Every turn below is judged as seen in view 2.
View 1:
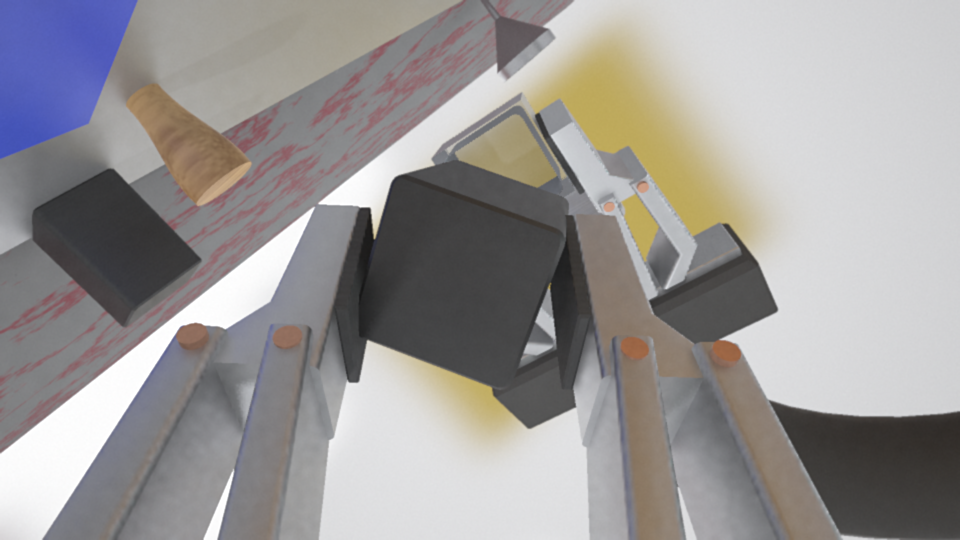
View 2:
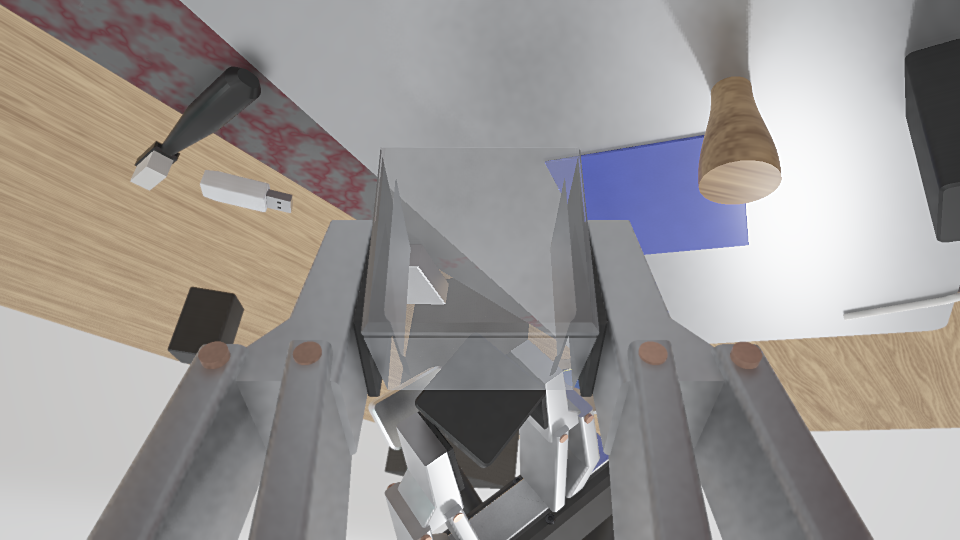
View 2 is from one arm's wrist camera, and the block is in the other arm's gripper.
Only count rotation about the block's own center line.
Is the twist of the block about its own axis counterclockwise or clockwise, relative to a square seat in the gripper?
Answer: Counterclockwise
